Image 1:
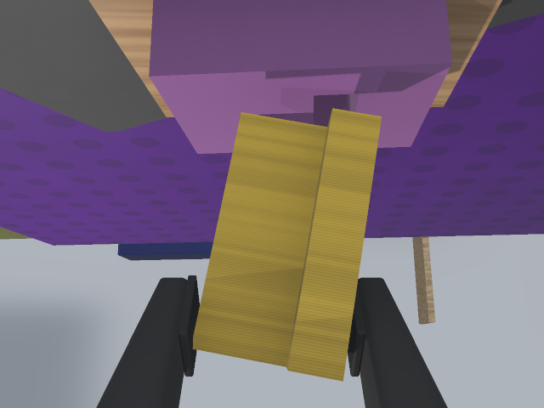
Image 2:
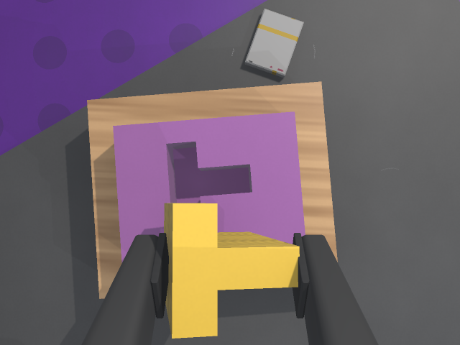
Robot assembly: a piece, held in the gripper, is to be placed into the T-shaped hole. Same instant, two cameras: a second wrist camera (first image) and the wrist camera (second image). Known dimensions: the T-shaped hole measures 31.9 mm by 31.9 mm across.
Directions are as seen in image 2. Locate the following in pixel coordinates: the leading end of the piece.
x=207, y=246

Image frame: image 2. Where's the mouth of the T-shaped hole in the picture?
x=210, y=181

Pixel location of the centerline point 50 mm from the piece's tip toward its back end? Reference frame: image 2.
x=234, y=266

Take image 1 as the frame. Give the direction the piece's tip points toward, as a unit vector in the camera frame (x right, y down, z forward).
[0.18, -0.96, 0.23]

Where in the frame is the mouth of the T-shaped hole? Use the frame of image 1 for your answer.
x=298, y=120

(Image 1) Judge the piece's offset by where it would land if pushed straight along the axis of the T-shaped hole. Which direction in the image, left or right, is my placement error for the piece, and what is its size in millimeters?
Right, 1.7 mm

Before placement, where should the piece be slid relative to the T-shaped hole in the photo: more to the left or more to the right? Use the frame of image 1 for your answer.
It should be slid more to the left.

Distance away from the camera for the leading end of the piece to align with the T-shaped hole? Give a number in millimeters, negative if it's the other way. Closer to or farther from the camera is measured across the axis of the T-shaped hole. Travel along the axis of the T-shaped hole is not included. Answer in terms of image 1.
23.4

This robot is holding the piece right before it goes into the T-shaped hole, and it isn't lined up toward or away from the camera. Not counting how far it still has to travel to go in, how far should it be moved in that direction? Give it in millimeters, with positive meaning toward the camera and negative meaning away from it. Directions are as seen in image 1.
-23.4 mm

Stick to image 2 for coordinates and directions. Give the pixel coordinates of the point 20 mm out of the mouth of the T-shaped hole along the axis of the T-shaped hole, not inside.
x=207, y=179

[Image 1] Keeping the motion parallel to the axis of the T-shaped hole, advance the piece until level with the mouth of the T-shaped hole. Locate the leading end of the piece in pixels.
x=304, y=82

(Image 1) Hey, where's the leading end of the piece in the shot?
x=305, y=131

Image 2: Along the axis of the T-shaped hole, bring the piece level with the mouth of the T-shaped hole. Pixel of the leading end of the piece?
x=209, y=242

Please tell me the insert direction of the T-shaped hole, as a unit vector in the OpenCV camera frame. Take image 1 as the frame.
[-0.01, -0.97, 0.25]

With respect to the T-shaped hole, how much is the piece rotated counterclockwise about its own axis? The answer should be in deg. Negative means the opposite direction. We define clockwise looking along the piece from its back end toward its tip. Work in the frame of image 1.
-4.5

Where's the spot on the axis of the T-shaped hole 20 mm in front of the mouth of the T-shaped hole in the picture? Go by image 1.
x=300, y=187

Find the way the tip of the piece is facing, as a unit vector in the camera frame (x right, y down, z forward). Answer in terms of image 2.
[-0.18, 0.07, 0.98]

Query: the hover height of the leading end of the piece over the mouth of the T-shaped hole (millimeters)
12.8 mm
